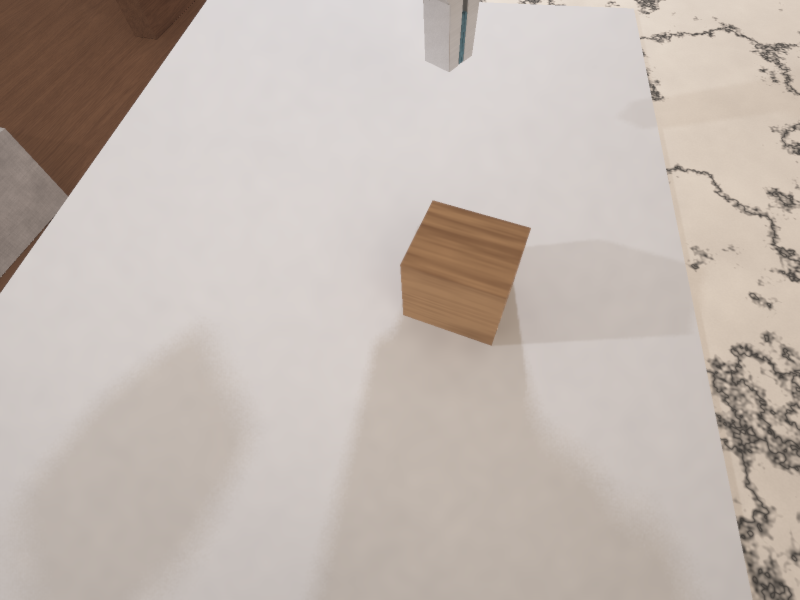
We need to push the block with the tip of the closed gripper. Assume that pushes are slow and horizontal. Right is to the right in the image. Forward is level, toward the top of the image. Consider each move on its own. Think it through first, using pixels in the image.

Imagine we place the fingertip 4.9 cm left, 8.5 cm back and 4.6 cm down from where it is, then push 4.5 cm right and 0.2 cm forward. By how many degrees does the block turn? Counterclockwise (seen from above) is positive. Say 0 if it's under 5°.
Center of mass: [462, 274]
Path: [347, 262] to [444, 256]
Looking along the push, its line passes 1.9 cm left of the center of mass.
Pushing on the left turns it clockwise.
Answer: -19

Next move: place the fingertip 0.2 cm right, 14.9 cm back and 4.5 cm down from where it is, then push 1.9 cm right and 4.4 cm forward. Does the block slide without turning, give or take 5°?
Center of mass: [462, 274]
Path: [467, 393] to [502, 295]
Looking along the push, its line passes 1.8 cm right of the center of mass.
Pushing on the right turns it counterclockwise.
Answer: No

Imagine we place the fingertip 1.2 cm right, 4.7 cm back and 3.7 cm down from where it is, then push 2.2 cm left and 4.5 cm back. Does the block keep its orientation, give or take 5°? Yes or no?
Center of mass: [462, 274]
Path: [473, 186] to [432, 261]
Looking along the push, its line passes 1.6 cm right of the center of mass.
Pushing on the right turns it counterclockwise.
Answer: No

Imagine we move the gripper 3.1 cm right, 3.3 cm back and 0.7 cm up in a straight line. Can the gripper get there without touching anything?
Path of the gripper's tip: [448, 57] to [526, 84]
Height above the table: 5.2 cm to 5.9 cm
Nothing is in the way.
Answer: Yes.

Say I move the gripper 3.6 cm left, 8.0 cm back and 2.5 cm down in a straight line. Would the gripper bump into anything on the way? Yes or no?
Path of the gripper's tip: [448, 57] to [371, 224]
Height above the table: 5.2 cm to 2.7 cm
Nothing is in the way.
Answer: No
